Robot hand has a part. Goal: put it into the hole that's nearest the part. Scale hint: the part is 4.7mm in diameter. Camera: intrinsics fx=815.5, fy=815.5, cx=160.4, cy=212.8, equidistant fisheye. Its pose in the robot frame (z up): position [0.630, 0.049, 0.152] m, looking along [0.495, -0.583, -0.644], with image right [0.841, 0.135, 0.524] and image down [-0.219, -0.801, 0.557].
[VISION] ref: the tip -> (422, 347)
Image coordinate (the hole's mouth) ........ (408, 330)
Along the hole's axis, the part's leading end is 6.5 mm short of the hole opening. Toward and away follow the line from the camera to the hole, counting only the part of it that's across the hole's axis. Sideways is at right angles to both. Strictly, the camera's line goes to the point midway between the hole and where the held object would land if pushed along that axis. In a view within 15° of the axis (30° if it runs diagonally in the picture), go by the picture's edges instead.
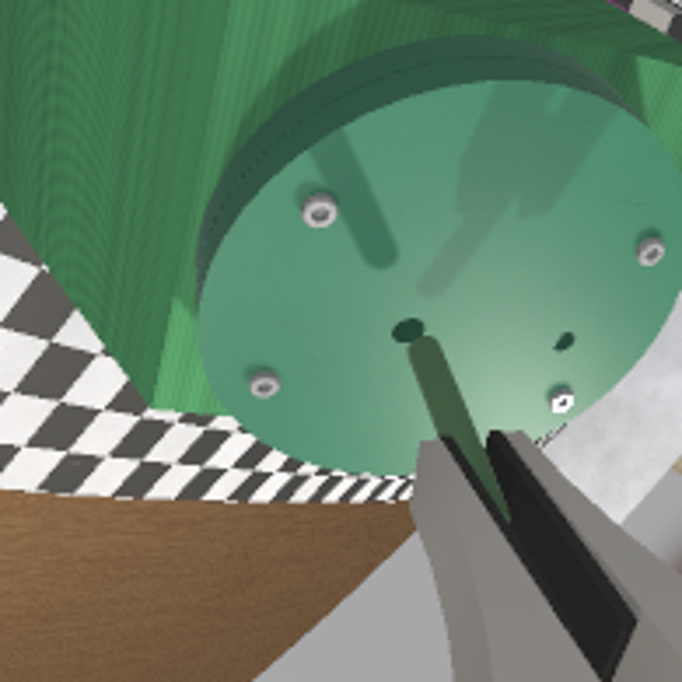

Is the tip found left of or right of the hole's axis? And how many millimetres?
1 mm right
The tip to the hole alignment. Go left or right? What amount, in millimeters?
1 mm left
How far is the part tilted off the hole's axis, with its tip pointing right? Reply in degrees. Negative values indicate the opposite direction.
-3.4
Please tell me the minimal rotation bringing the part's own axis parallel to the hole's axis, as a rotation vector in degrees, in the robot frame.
[3, -2, 2]
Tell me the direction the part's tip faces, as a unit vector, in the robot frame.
[0.50, -0.06, -0.86]
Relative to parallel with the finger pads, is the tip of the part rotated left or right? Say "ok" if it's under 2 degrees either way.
ok
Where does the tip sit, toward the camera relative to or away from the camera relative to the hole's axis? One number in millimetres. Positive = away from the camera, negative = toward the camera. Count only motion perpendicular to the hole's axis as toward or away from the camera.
-3
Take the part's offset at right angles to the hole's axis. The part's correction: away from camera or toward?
Away from the camera.
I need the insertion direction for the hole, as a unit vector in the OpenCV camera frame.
[0.01, -0.59, 0.81]
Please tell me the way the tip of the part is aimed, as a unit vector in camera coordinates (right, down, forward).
[-0.04, -0.55, 0.84]
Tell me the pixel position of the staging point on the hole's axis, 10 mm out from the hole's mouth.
(424, 382)
